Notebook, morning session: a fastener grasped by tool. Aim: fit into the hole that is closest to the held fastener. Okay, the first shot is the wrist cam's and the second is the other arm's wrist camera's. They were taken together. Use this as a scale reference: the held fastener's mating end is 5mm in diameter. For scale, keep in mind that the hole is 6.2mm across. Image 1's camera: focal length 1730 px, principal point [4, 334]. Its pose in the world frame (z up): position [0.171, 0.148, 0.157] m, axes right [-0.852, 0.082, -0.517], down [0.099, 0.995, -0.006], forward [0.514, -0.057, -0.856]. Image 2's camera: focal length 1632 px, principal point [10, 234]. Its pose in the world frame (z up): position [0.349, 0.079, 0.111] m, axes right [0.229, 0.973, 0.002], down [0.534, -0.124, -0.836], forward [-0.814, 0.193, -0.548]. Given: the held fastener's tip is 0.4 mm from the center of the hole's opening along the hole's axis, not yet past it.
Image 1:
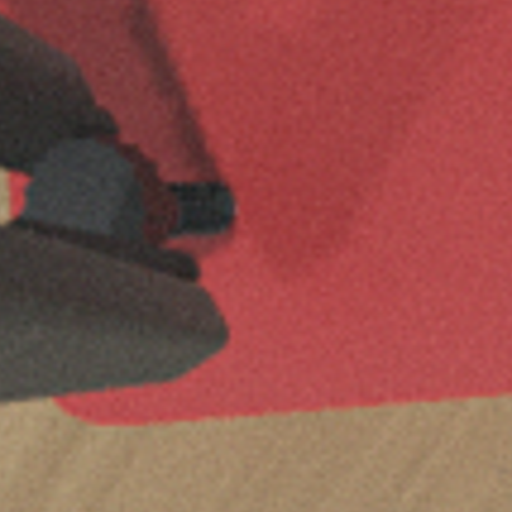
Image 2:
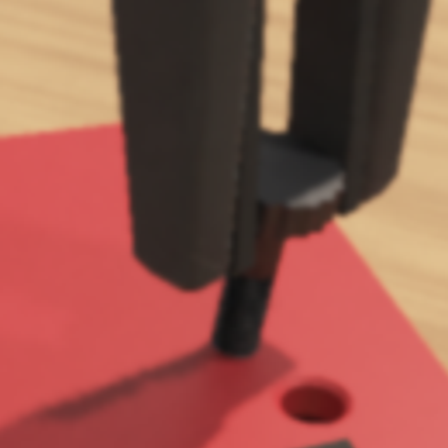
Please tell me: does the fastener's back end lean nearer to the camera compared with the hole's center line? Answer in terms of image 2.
Yes
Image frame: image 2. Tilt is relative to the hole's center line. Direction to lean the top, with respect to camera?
Away from the camera.
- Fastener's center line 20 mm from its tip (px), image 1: [88, 212]
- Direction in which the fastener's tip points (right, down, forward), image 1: [0.59, -0.08, 0.80]
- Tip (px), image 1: [213, 208]
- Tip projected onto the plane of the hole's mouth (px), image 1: [215, 208]
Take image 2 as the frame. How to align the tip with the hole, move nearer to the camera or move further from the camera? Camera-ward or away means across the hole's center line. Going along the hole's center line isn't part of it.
Nearer
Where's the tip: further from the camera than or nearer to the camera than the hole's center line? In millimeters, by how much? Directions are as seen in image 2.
Further, 6.6 mm
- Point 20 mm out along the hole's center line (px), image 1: [14, 260]
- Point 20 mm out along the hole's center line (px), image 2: [337, 216]
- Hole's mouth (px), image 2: [312, 399]
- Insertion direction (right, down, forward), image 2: [0.00, 0.84, 0.55]
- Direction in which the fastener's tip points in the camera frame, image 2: [-0.10, 0.78, 0.61]
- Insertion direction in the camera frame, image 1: [0.52, 0.01, 0.86]
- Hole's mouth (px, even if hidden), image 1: [126, 269]
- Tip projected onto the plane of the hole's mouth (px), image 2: [233, 346]
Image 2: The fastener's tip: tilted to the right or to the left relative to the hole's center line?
Left
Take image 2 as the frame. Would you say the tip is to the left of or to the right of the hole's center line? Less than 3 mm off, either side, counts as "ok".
Left
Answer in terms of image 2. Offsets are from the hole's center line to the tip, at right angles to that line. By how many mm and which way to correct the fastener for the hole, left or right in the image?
7.8 mm right
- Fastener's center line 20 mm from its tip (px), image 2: [275, 174]
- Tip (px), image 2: [234, 343]
